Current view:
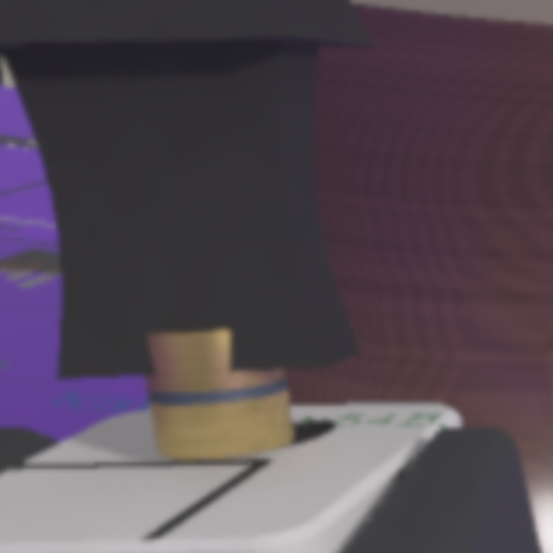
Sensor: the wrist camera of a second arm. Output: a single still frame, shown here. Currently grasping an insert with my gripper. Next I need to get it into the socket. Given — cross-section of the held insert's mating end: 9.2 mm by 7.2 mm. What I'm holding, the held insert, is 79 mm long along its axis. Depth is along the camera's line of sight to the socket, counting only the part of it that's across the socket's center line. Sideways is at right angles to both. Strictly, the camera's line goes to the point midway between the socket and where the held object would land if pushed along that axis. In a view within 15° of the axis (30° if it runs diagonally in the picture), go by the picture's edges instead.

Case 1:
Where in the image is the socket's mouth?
[263, 433]
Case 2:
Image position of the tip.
[227, 447]
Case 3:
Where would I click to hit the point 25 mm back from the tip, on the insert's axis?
[174, 108]
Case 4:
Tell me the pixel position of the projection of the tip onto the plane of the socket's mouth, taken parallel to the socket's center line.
[228, 453]
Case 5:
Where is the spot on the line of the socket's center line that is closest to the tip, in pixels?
[262, 427]
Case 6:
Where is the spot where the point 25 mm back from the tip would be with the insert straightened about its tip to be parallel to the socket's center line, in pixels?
[158, 111]
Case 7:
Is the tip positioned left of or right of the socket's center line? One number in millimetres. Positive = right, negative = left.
-2.6
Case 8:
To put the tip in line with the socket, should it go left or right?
right
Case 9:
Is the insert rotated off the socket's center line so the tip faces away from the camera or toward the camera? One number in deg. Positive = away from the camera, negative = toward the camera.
-6
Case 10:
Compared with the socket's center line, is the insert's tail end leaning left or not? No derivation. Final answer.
no
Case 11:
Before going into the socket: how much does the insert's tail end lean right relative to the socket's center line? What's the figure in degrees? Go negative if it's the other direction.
2
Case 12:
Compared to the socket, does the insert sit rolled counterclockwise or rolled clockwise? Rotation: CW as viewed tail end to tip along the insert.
counterclockwise
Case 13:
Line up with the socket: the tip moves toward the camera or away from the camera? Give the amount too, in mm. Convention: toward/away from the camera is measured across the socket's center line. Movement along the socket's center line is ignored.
away, 4.5 mm
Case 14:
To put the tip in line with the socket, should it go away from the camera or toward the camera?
away
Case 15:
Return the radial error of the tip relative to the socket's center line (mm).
5.2 mm
